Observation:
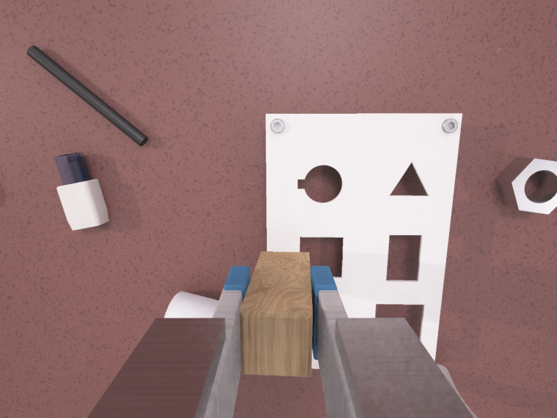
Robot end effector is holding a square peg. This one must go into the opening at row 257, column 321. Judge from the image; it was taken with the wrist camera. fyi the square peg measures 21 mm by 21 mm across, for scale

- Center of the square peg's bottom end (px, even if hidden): (285,273)
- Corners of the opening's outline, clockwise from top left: (299,236), (343,237), (341,278), (299,277)
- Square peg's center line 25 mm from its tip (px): (281,300)
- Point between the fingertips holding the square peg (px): (280,299)
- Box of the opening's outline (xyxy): [299, 236, 343, 278]
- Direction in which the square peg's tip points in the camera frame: [0.07, -0.21, 0.98]
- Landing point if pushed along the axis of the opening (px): (285,257)

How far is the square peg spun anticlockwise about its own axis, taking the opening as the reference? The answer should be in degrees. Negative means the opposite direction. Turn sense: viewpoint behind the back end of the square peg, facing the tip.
0

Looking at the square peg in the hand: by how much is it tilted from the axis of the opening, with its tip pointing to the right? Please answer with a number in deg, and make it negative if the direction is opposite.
2

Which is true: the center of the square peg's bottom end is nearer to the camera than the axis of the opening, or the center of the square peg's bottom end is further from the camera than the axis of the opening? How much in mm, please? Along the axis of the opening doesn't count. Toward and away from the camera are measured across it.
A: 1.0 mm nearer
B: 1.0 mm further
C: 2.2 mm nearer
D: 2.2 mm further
C

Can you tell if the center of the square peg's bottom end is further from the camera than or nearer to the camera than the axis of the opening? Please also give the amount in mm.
2.2 mm nearer

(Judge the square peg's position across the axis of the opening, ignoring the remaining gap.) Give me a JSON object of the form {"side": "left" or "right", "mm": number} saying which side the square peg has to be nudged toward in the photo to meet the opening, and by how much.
{"side": "right", "mm": 17.7}

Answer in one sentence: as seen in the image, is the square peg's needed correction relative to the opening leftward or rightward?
Its needed correction is rightward.

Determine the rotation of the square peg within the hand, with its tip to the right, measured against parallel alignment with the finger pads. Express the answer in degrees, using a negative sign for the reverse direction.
4
